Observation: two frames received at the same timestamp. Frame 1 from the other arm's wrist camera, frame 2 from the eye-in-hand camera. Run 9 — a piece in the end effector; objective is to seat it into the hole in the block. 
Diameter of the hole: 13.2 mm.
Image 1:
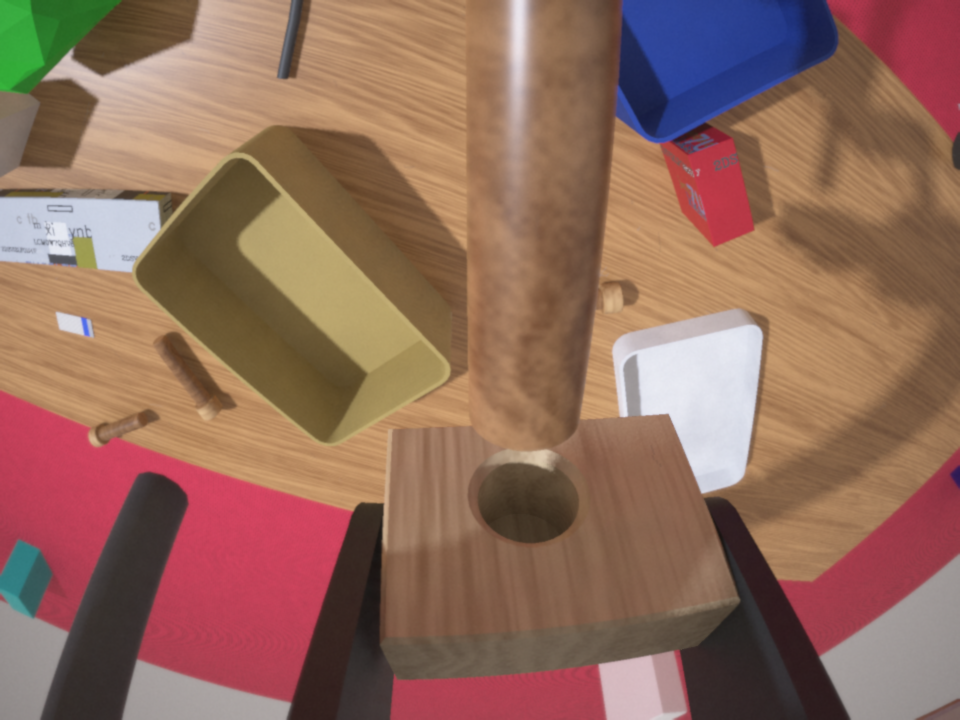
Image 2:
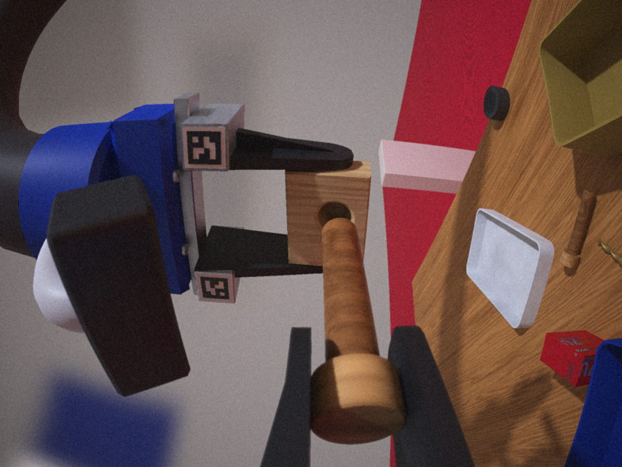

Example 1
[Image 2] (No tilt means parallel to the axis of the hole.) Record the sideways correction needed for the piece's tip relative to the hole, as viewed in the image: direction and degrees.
Right, 6.5°
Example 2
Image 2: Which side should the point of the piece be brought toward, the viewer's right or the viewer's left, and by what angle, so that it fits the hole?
The viewer's right, 6.5°
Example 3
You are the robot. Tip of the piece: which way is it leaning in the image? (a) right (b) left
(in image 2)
b
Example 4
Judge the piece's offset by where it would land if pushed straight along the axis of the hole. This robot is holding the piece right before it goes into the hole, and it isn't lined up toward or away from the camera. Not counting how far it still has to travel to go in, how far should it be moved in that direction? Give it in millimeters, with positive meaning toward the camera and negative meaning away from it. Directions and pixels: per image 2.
-1.4 mm
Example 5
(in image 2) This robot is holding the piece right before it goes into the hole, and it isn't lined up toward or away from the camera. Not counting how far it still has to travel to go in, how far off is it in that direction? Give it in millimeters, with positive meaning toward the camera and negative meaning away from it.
+1.4 mm
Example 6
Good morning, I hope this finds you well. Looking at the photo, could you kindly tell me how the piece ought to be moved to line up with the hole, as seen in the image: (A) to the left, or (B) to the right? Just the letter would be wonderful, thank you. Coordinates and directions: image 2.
A
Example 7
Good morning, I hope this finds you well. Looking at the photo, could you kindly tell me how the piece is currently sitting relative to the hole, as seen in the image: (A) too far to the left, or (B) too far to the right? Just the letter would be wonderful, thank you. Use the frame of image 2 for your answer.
B
